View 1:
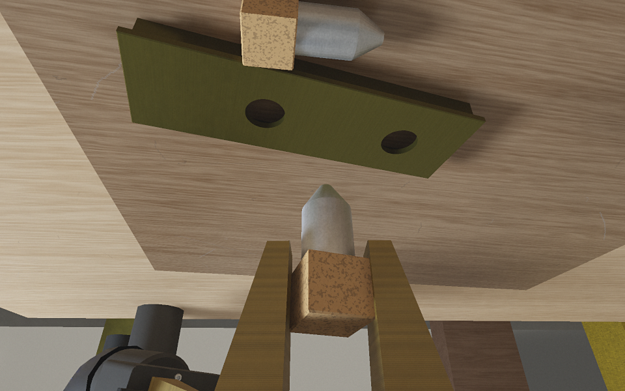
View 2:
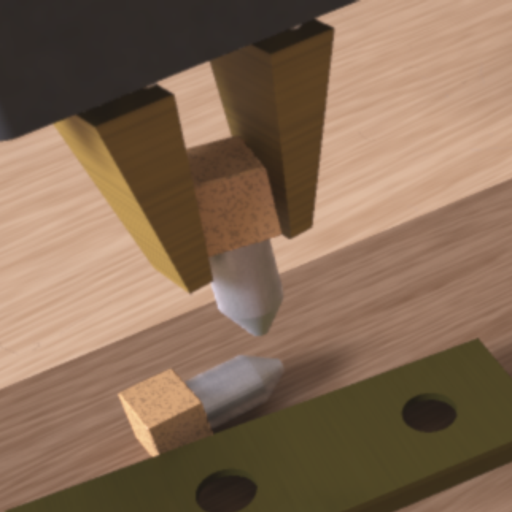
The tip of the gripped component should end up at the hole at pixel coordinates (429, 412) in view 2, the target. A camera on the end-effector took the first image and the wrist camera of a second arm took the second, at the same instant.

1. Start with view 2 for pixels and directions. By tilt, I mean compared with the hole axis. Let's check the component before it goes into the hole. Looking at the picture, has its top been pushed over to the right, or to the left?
Left
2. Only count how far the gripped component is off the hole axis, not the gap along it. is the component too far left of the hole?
yes
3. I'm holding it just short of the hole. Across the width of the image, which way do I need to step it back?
To the right.
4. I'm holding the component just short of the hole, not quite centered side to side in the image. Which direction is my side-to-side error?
Leftward.
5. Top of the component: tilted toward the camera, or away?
Away
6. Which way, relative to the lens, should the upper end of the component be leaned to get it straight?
Toward the lens
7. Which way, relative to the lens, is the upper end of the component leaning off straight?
Away from the lens
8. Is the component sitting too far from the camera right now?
No
